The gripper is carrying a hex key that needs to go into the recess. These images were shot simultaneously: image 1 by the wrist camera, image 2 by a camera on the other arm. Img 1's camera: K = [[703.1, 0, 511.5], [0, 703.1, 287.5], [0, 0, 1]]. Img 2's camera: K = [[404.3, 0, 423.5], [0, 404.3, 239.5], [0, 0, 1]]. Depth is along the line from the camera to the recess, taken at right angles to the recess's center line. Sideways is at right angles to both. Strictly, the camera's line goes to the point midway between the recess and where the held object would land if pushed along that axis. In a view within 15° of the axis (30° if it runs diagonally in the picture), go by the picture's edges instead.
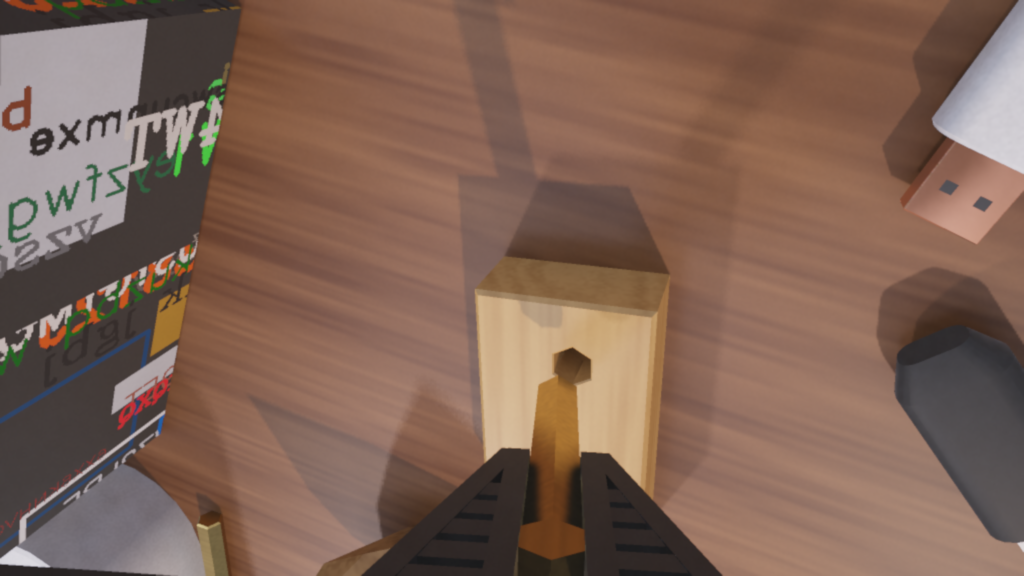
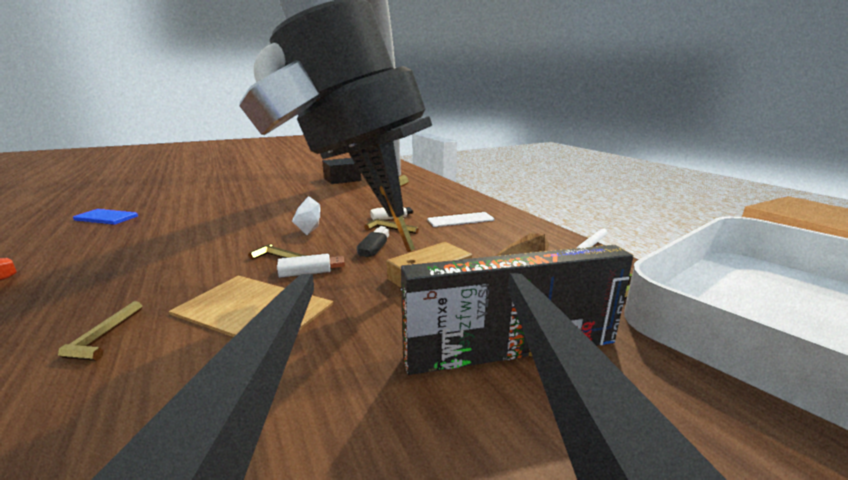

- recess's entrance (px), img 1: x=571, y=367
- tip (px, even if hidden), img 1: x=557, y=395
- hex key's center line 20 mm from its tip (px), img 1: x=555, y=444
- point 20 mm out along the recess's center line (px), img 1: x=539, y=431
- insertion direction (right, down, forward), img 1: [0.33, -0.41, 0.85]
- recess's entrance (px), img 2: x=411, y=261
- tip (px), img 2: x=411, y=250
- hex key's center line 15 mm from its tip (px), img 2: x=404, y=232
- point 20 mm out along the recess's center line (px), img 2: x=410, y=237
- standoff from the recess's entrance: 9 mm
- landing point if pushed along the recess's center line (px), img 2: x=411, y=261
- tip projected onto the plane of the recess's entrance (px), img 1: x=571, y=366

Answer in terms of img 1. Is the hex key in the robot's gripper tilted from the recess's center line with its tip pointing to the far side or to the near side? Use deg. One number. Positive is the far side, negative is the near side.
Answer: 18

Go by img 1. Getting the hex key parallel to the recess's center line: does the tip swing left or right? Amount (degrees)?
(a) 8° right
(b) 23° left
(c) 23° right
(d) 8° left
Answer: a

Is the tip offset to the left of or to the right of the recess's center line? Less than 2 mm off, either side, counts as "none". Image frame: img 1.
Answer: none

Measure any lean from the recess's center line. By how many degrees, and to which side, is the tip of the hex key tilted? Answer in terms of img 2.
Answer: 20° to the right

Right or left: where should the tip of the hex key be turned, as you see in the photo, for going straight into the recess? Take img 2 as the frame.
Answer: left
